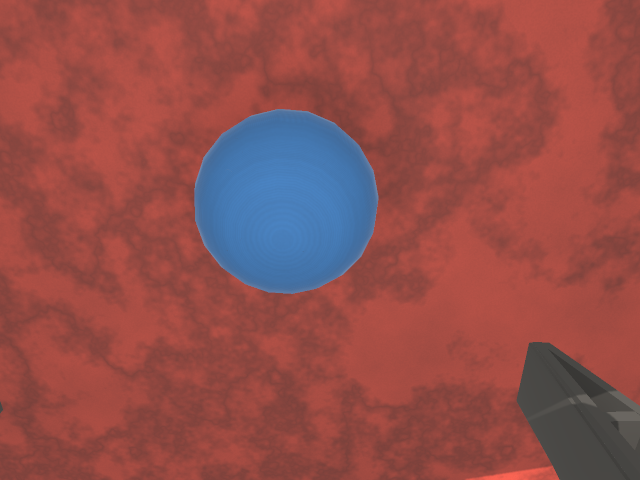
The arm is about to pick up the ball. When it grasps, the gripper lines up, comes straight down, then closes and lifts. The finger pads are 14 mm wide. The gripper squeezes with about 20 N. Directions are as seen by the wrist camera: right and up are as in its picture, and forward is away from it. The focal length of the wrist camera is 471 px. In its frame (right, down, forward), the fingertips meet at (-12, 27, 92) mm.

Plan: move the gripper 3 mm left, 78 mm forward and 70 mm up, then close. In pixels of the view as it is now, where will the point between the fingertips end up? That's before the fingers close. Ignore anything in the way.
(279, 119)

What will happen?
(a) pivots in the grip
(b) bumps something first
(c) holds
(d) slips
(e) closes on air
d

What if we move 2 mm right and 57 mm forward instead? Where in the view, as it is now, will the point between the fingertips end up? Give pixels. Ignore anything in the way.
(288, 324)

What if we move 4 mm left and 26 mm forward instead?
(258, 345)
